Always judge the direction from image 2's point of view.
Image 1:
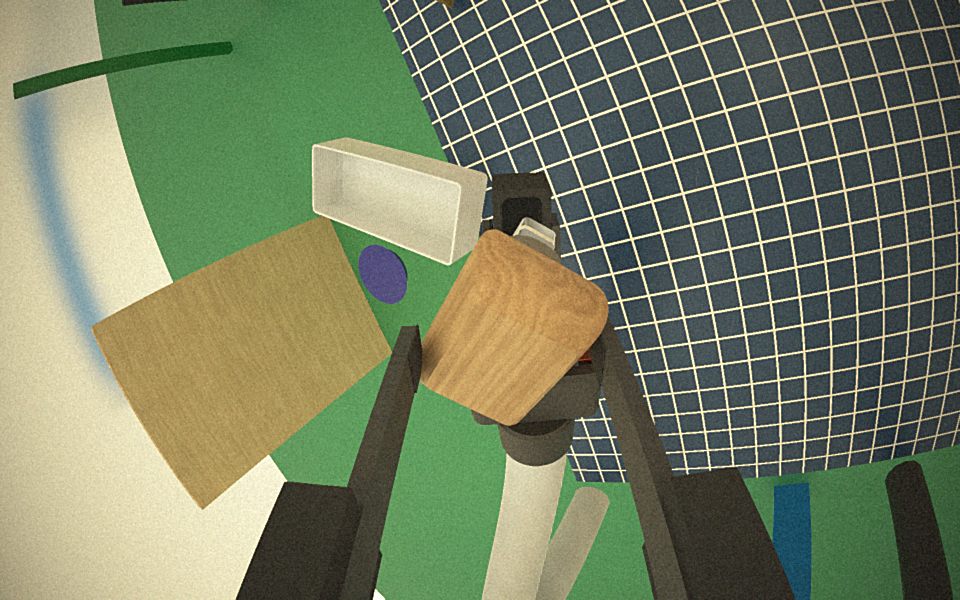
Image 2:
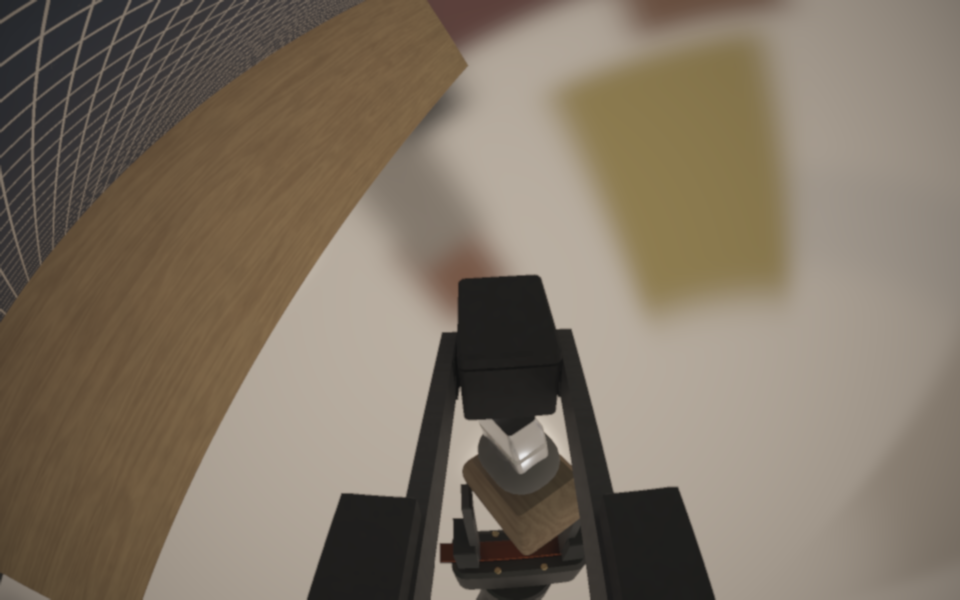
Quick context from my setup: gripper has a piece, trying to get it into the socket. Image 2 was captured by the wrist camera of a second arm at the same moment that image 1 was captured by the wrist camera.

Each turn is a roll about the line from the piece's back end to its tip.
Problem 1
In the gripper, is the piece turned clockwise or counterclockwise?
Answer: counterclockwise
